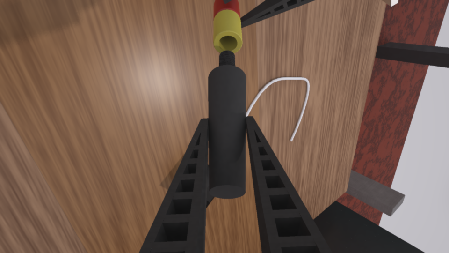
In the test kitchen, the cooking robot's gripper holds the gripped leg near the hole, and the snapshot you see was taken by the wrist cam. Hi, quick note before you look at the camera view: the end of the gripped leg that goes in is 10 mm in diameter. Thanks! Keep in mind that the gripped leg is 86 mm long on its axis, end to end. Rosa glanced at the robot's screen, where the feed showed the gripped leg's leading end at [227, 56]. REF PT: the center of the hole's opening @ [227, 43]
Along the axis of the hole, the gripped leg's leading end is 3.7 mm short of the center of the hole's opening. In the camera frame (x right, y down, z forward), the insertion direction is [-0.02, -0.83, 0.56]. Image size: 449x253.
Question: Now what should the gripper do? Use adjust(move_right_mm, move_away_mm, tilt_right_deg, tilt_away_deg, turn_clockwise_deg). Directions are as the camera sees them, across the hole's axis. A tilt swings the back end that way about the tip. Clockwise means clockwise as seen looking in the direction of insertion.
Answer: adjust(0.8, -6.4, 1, 2, 0)
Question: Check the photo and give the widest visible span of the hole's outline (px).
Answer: 19
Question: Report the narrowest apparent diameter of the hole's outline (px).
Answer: 16
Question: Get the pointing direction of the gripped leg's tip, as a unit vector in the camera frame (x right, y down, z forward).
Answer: [0.00, -0.81, 0.58]
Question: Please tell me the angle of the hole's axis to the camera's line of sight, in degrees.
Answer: 39
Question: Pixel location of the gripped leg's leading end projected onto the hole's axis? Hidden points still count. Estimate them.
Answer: [228, 47]
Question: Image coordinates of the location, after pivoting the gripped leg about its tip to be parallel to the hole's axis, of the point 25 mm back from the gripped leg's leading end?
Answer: [228, 87]
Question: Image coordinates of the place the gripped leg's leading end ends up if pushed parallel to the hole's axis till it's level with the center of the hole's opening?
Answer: [226, 52]
